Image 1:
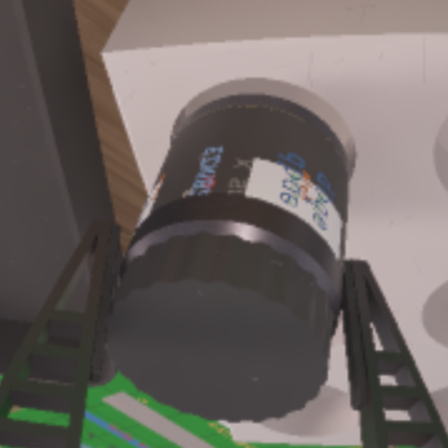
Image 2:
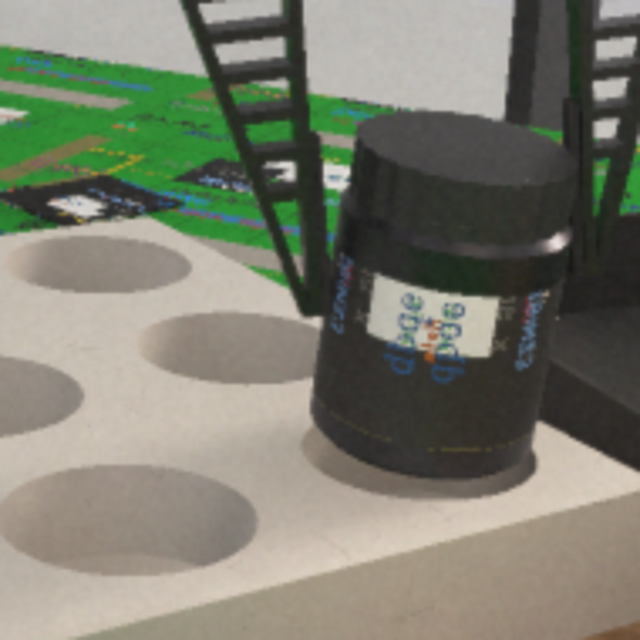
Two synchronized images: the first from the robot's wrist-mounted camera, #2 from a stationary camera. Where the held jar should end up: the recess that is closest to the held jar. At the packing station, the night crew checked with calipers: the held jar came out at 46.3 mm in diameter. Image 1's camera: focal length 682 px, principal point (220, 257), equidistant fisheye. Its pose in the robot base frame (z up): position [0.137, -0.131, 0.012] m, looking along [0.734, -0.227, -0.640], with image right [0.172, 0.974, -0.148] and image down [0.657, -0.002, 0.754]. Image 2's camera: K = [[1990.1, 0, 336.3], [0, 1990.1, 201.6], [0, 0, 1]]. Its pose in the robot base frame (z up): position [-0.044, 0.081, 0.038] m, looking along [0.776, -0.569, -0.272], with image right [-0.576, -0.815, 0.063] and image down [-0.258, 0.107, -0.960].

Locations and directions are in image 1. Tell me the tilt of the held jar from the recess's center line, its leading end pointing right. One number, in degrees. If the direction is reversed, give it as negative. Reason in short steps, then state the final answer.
Leading end at (259, 168)
50 mm back along its center line: (224, 313)
If it were straight, that would be at (233, 329)
The difference has a component of 10.6 px left
At about 4.88 px/mm, that's 10.6 / 4.88 = 2.2 mm
Its rear end leans asin(2.2 / 50) = 3° that way, so its leading end points right
=> +3
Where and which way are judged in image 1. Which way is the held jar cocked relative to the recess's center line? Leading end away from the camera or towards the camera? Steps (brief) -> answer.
If it were straight, the held jar would be seen about 42° from end-on
It's seen about 37° from end-on
Its rear end leans 42 - 37 = 5° towards the camera, so its leading end points away from the camera
=> Away
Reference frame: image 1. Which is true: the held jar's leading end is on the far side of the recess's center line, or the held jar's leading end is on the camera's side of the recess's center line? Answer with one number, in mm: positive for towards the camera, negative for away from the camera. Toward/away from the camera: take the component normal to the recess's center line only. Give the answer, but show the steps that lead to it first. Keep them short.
Image 1: leading end at (259, 168), recess at (262, 155)
Image 2: leading end at (420, 430), recess at (419, 451)
Let g be the gap along the axis, d the offset away from image 1's camera, and s the offset to the right in image 1
s ≈ -0.1 mm
In image 1 it looks 3.4 mm out along the axis: 0.66 g + 0.75 d = 3.4
In image 2 it looks 4.3 mm out along the axis: 0.92 g + 0.35 d - 0.16 s = 4.3
Solving: g = 4.4 mm, d = 0.7 mm
=> -0.7
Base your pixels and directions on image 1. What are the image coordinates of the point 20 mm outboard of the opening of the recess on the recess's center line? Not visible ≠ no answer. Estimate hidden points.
(253, 209)
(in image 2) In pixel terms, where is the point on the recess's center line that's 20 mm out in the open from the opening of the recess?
(426, 359)
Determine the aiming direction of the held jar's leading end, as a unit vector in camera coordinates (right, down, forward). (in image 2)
[-0.14, 0.93, 0.34]
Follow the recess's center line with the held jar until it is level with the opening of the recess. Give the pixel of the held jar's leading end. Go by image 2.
(418, 449)
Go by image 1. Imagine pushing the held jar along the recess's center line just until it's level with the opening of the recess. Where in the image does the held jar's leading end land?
(261, 157)
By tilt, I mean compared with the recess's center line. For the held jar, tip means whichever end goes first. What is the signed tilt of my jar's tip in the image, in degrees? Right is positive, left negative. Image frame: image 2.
-4°
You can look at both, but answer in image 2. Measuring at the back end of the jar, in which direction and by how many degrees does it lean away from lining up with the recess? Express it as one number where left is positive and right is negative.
-4°
